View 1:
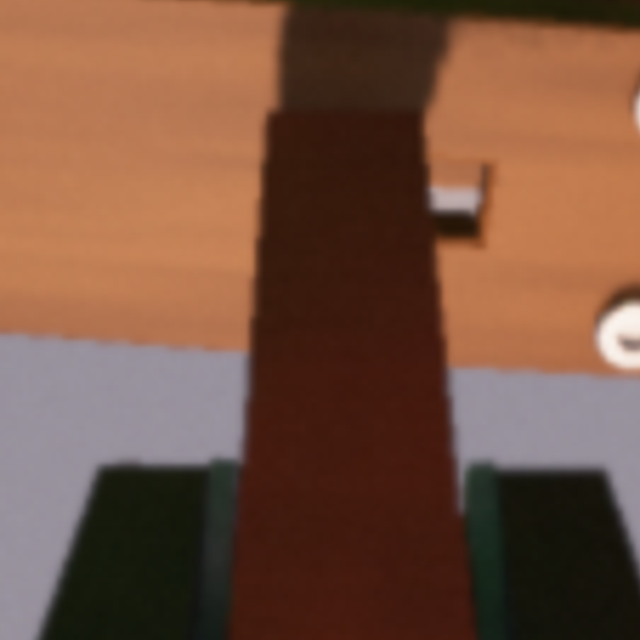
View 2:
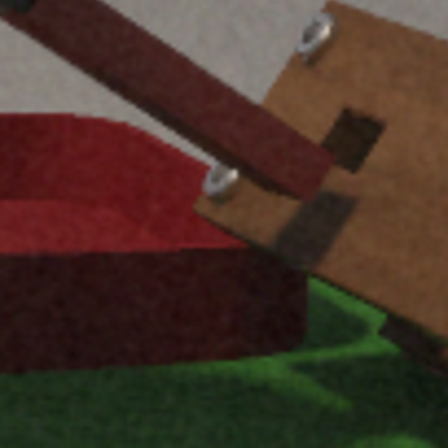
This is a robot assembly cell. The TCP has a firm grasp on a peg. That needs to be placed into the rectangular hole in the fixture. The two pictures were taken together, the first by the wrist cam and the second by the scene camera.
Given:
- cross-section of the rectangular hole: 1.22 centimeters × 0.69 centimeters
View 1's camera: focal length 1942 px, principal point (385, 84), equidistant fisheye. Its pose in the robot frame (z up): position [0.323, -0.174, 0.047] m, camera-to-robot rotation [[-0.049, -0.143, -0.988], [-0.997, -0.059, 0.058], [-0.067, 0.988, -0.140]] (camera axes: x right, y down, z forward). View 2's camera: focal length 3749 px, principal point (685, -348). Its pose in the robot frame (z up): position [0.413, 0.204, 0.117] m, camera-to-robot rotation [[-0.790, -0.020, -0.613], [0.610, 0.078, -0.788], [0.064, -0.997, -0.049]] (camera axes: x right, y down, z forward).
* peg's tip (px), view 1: (344, 147)
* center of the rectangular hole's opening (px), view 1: (408, 199)
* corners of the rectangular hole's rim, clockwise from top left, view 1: (334, 154), (490, 166), (480, 242), (326, 231)
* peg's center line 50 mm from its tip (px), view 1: (350, 573)
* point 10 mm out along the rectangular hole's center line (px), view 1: (412, 263)
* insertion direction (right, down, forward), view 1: [-0.02, -0.42, 0.91]
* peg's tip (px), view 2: (300, 174)
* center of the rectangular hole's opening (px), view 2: (347, 139)
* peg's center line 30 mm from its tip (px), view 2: (103, 44)
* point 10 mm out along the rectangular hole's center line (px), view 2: (285, 96)
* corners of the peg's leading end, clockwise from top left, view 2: (290, 145), (337, 157), (310, 203), (263, 191)
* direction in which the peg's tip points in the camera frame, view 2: [0.69, 0.56, 0.46]
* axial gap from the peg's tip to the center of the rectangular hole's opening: 0.6 cm
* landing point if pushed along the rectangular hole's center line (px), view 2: (336, 198)
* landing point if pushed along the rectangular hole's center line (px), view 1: (344, 113)

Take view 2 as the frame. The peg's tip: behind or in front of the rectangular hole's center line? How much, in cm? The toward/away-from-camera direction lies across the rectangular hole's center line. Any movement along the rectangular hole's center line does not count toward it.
in front, 0.6 cm

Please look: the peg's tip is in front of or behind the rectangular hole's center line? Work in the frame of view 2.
in front

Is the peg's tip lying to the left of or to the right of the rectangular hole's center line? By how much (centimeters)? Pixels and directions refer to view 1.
left, 0.5 cm
